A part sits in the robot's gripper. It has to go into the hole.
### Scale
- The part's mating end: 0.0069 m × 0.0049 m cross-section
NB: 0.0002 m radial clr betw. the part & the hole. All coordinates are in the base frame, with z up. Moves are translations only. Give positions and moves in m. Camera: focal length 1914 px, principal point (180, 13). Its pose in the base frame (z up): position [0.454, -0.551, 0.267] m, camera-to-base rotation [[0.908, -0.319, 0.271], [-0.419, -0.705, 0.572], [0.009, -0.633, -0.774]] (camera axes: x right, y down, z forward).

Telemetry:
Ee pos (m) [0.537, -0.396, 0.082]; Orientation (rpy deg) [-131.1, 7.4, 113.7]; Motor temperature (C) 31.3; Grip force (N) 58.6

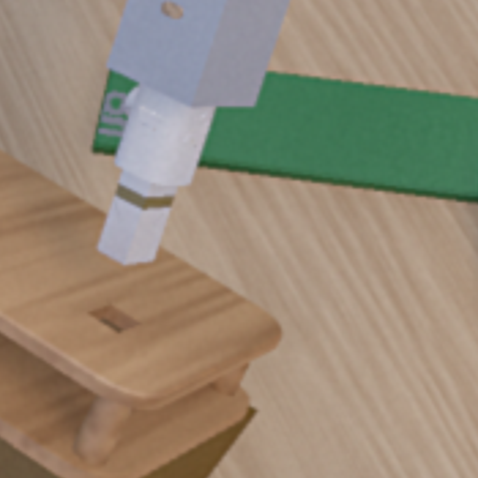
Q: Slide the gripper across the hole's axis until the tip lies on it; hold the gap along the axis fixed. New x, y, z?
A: [0.538, -0.398, 0.082]
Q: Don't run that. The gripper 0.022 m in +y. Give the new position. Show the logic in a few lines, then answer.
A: Now at [0.537, -0.396, 0.082]
Move by [0.000, 0.022, 0.000]
x: 0.537 + 0.000 = 0.537
y: -0.396 + 0.022 = -0.374
z: 0.082 + 0.000 = 0.082
=> [0.537, -0.374, 0.082]
